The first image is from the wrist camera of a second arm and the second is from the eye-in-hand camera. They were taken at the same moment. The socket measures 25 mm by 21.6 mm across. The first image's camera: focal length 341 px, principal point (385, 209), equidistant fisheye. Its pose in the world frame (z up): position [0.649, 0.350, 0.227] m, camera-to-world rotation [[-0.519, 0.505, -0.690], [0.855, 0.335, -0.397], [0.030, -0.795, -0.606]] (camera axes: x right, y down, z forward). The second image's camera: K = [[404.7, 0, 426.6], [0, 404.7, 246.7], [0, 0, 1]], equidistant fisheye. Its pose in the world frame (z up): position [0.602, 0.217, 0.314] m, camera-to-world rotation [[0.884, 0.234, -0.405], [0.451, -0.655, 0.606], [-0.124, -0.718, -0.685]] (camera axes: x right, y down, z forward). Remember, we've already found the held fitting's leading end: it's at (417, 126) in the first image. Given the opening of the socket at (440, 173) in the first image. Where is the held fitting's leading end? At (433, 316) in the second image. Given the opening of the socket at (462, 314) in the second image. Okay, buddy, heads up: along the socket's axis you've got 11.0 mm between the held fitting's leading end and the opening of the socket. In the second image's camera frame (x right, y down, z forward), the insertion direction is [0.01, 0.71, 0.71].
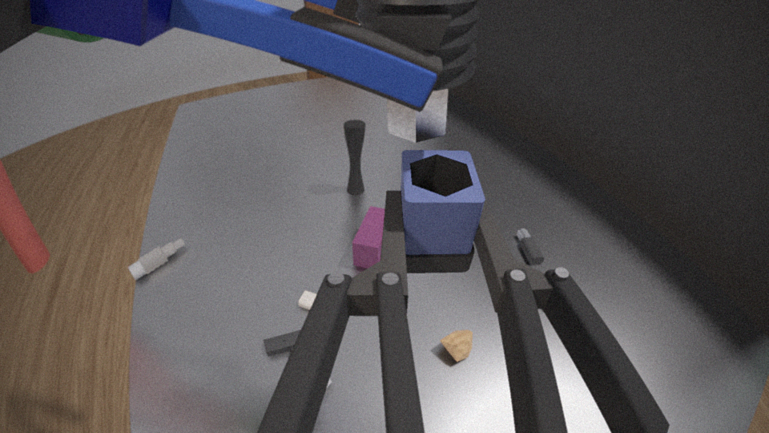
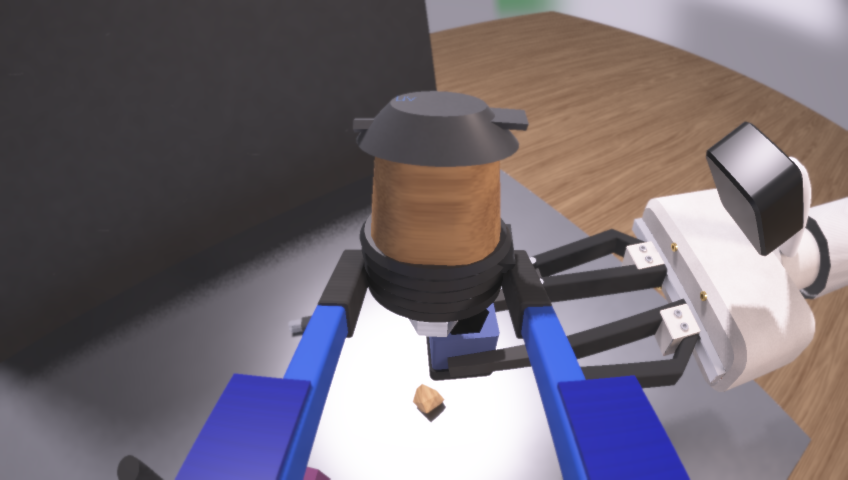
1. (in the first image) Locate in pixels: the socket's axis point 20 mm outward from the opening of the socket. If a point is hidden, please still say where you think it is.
(446, 124)
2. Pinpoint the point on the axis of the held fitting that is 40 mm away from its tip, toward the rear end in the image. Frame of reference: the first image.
(417, 19)
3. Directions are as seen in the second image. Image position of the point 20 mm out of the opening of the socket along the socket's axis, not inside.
(465, 286)
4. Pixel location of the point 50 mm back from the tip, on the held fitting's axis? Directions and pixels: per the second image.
(435, 232)
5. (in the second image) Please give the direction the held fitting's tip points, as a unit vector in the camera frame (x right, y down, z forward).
[0.00, 0.68, 0.73]
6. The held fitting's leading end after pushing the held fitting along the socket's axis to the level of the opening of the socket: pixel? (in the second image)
(433, 331)
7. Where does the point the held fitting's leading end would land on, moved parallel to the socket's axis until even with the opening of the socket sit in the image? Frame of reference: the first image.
(415, 151)
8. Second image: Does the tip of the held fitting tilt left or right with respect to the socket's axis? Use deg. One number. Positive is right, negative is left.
-1
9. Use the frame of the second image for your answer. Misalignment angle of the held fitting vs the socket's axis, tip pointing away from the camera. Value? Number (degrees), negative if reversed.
+2
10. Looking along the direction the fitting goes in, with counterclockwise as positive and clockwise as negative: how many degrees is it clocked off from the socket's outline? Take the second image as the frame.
-7°
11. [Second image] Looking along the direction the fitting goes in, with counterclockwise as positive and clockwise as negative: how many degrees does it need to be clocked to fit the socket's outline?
7°
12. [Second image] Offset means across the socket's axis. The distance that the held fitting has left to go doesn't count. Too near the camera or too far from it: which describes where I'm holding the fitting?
Too near the camera.
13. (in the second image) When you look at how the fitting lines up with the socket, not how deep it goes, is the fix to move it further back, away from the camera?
Yes
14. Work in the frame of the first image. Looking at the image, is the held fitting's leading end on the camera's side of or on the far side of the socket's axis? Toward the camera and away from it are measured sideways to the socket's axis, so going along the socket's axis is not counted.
Far side
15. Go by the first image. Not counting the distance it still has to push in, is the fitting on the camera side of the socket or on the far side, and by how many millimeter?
On the far side, 12.8 mm.
